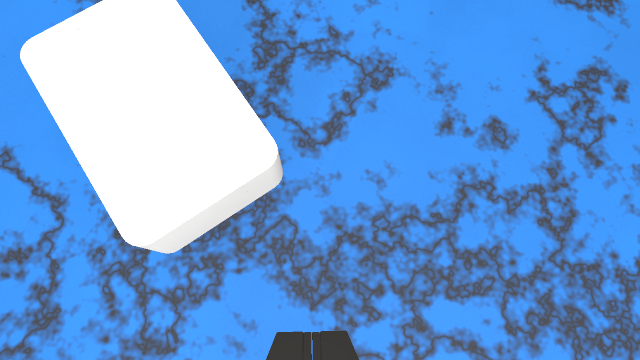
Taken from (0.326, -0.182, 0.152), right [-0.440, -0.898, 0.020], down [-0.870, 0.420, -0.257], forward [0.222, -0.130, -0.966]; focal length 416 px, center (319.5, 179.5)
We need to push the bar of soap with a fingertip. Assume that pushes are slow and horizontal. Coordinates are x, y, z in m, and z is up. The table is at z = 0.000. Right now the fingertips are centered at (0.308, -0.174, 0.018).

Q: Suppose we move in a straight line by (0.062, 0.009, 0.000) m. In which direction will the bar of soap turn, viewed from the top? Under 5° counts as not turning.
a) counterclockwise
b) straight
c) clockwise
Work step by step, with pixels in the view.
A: The push goes from (312, 357) to (204, 188).
In the view, it goes mostly up.
The center of mass is at (159, 115). Projected to the push's height, it's at (153, 109).
The push's line passes through the center of mass.
Pushing up, through the center of mass, slides it with almost no turn.
Answer: b
